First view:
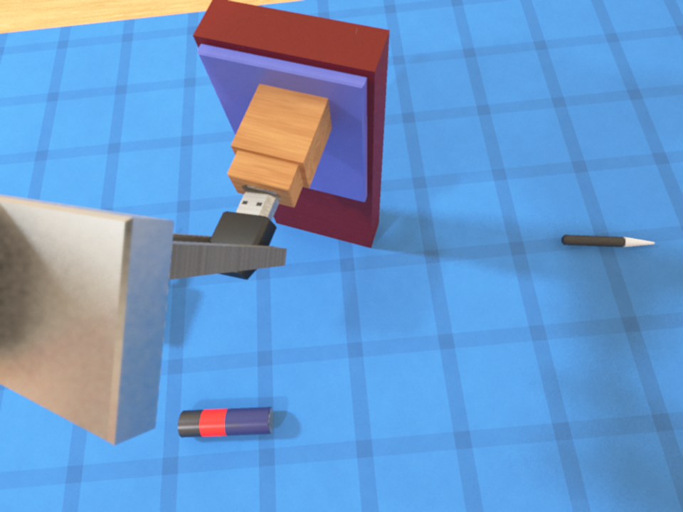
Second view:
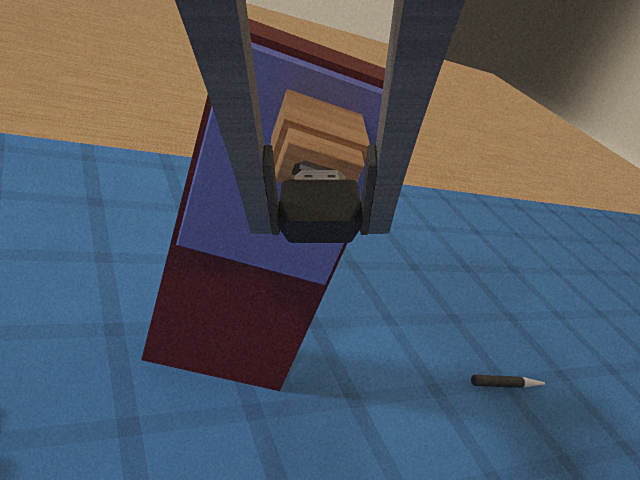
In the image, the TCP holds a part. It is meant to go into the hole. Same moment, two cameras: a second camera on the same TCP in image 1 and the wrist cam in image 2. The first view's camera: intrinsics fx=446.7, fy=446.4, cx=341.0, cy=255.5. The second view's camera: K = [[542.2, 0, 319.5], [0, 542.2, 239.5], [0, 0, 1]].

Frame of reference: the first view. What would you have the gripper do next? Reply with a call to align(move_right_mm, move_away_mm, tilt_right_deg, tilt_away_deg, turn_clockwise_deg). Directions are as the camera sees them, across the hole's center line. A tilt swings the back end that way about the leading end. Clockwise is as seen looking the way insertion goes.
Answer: align(-0.3, 0.1, 2, 0, 20)
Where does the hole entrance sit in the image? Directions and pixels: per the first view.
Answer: [261, 191]
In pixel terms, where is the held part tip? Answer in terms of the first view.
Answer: [260, 196]
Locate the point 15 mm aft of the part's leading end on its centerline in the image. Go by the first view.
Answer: [243, 234]
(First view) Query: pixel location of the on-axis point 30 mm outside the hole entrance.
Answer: [228, 270]
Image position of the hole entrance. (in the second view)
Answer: [319, 173]
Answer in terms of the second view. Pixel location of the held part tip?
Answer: [319, 177]
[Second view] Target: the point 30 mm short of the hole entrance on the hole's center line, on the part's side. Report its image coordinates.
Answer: [321, 230]
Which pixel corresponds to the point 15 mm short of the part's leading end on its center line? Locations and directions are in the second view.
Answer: [319, 202]
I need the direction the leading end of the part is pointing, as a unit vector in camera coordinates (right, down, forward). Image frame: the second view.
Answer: [0.00, -0.53, 0.85]
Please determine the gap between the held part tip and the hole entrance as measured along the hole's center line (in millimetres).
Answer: 1.8
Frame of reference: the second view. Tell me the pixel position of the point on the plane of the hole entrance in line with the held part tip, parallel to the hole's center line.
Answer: [319, 174]
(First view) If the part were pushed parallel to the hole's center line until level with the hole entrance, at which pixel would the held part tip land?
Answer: [262, 192]
